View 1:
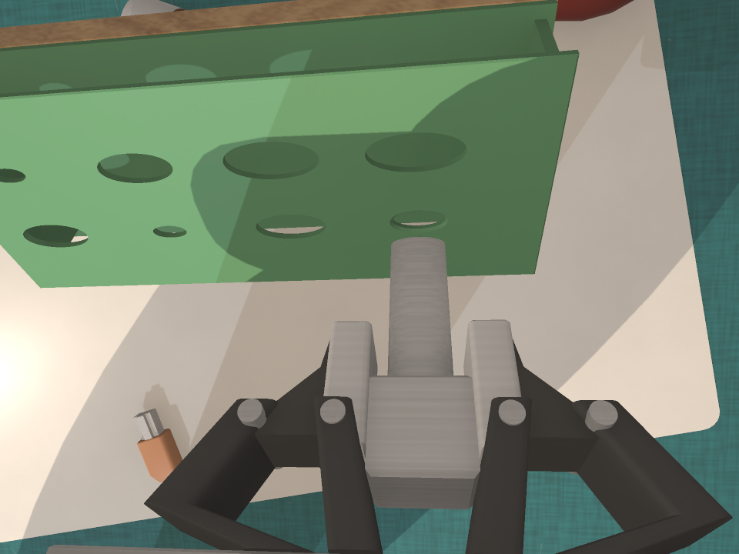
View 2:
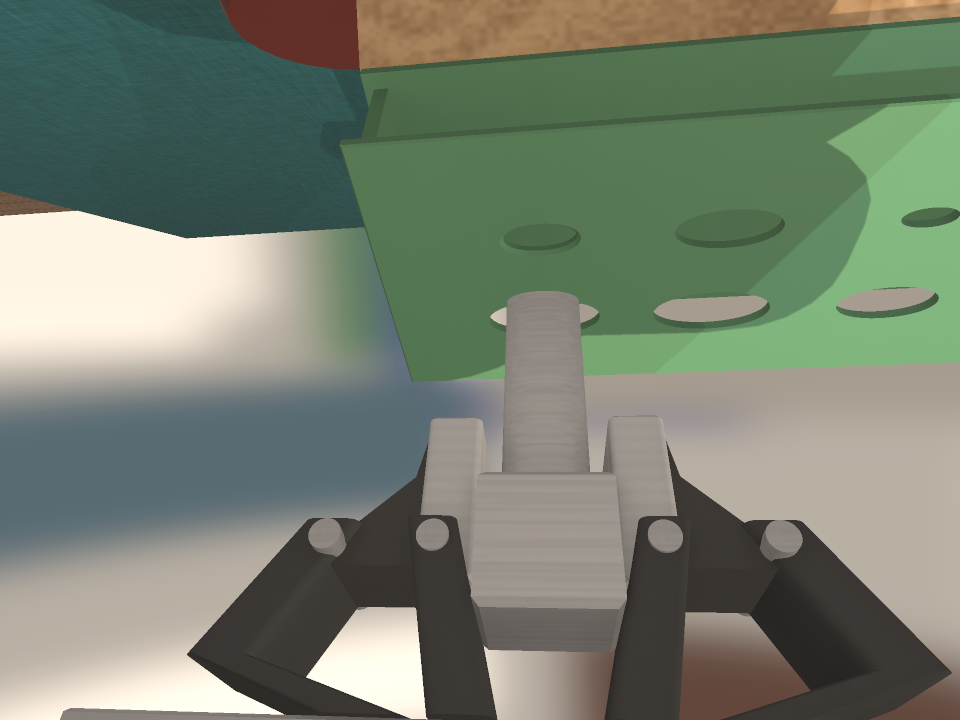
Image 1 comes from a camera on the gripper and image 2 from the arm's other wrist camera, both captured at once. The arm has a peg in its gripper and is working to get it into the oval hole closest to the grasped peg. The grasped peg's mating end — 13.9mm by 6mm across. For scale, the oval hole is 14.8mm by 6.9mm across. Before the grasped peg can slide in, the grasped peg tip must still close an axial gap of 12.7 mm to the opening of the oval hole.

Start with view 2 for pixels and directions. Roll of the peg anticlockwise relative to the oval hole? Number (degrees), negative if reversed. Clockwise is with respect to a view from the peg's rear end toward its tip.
-1

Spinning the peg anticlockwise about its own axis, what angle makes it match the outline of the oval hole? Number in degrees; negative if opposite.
1

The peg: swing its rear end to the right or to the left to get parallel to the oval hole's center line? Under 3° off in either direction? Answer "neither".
neither

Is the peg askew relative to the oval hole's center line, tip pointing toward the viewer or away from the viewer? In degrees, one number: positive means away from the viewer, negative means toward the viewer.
1

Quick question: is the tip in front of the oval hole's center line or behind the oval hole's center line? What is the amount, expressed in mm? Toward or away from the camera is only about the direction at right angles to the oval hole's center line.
behind, 4.2 mm

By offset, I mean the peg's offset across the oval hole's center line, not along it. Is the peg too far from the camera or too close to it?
Too far from the camera, by 4.2 mm.
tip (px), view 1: (418, 243)
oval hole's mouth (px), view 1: (418, 221)
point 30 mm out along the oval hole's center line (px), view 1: (419, 307)
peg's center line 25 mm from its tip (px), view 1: (419, 323)
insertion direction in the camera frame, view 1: [0.05, -0.76, 0.65]
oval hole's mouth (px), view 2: (539, 240)
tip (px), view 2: (542, 300)
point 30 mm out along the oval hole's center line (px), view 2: (542, 355)
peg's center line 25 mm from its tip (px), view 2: (544, 405)
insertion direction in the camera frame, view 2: [0.04, -0.78, 0.63]
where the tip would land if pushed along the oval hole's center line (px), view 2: (541, 255)
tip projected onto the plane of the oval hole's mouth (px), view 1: (417, 210)
